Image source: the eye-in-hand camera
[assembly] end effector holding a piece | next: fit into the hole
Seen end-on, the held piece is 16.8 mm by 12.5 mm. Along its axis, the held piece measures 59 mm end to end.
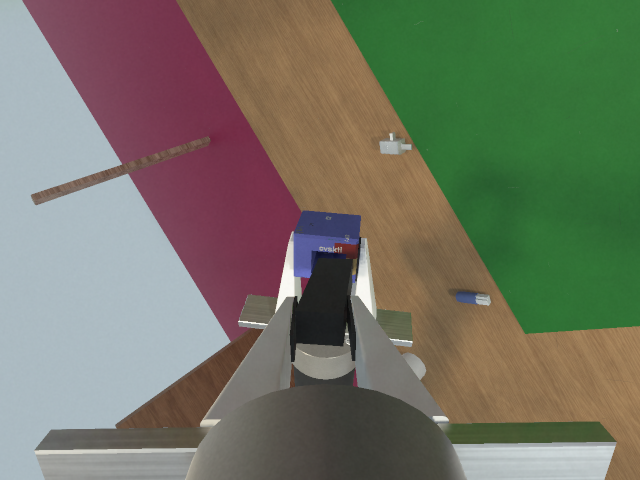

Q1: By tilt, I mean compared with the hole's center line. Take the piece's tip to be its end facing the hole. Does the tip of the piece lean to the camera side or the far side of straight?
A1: It leans to the far side, by 13°.
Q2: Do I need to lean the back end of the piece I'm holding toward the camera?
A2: No.
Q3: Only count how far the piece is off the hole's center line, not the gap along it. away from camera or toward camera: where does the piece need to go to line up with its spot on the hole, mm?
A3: away from camera, 4.3 mm
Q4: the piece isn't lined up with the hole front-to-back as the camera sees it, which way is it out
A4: forward, toward the camera
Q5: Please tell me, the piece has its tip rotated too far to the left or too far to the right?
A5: Too far to the right.
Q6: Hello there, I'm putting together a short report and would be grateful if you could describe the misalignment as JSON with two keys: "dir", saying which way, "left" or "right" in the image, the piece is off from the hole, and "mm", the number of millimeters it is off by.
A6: {"dir": "right", "mm": 4.4}
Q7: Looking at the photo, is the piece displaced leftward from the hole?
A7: No
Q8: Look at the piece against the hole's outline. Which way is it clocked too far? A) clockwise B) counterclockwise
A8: B
